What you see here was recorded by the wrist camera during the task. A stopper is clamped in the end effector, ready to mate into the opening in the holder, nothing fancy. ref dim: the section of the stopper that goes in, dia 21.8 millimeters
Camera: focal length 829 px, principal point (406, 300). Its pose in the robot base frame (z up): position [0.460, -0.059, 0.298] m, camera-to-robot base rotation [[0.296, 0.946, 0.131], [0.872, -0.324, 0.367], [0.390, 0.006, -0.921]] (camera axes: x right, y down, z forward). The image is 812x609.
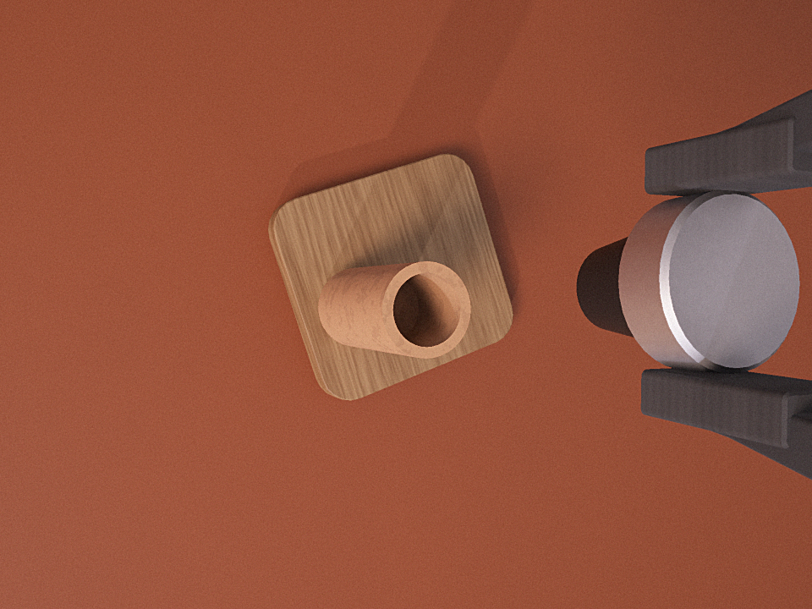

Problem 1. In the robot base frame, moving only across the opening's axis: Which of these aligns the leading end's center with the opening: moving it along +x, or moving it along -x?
+x
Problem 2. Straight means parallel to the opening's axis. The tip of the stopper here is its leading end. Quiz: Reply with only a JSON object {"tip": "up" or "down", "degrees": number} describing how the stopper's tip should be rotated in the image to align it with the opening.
{"tip": "up", "degrees": 2}
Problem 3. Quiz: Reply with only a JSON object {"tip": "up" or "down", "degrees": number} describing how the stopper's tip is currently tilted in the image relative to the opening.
{"tip": "down", "degrees": 2}
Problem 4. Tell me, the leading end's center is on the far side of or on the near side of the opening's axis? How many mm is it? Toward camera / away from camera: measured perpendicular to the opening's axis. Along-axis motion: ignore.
0.2 mm to the far side
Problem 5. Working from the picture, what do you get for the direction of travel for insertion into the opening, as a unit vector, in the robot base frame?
[0.00, 0.00, -1.00]
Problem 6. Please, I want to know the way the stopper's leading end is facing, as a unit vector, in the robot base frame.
[0.02, -0.03, -1.00]
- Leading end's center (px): (611, 288)
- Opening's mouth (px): (427, 309)
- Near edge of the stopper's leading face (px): (576, 287)
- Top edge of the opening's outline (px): (427, 272)
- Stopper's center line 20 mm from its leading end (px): (682, 284)
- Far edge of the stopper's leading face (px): (644, 288)
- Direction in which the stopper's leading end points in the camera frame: [-0.41, 0.02, 0.91]
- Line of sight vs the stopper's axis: 38°
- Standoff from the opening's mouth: 88.1 mm
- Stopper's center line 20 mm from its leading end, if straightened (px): (681, 287)
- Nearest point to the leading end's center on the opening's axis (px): (610, 316)
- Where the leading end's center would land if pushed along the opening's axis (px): (428, 290)
